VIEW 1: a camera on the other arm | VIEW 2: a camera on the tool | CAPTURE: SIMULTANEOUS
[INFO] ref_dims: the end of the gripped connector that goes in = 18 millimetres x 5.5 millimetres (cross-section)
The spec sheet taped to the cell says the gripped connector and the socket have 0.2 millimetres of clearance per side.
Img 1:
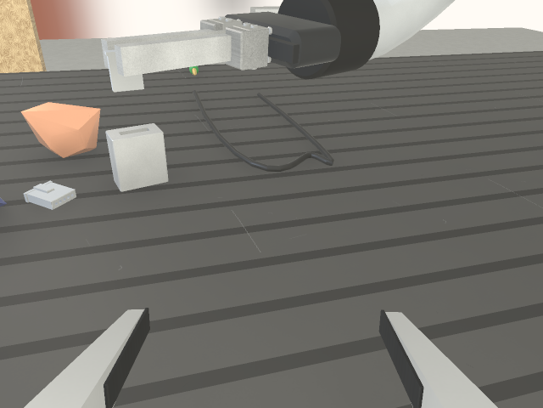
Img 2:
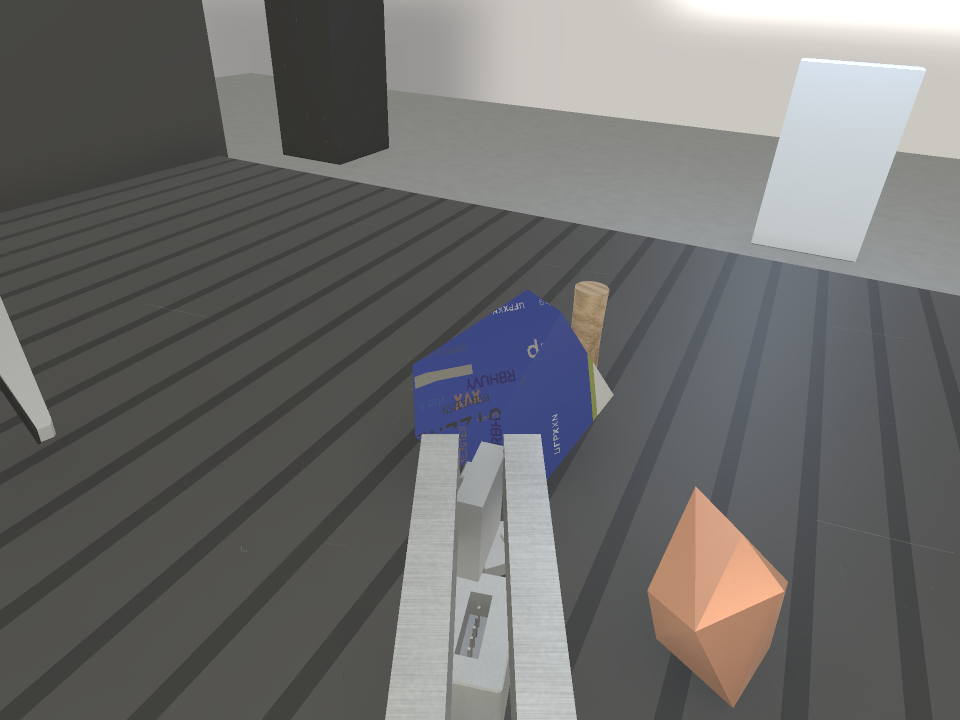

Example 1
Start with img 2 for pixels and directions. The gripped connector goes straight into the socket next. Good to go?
Not yet. Turn the gripped connector 5 degrees counterclockwise, as seen from its top. Then push it straight in.

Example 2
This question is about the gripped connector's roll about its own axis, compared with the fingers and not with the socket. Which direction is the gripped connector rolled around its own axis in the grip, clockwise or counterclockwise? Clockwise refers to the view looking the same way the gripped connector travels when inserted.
clockwise

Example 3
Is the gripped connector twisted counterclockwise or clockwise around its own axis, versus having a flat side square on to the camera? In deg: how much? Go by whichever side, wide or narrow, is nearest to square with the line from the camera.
clockwise, 14 degrees
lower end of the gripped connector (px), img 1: (128, 89)
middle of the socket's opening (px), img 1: (134, 131)
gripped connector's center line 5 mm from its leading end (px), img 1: (127, 81)
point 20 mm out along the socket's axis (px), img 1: (129, 100)
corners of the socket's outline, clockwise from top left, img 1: (118, 132), (147, 127), (149, 130), (120, 135)
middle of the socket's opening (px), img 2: (474, 623)
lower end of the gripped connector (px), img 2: (478, 549)
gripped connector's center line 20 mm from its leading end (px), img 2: (481, 482)
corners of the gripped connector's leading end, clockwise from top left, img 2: (477, 518), (500, 524), (478, 583), (454, 576)
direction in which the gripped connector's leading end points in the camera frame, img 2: [-0.04, 0.85, 0.52]
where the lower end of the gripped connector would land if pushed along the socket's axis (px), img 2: (474, 623)
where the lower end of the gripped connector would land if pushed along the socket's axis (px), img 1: (134, 131)

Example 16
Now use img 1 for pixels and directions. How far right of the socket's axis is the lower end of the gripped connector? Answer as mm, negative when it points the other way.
0
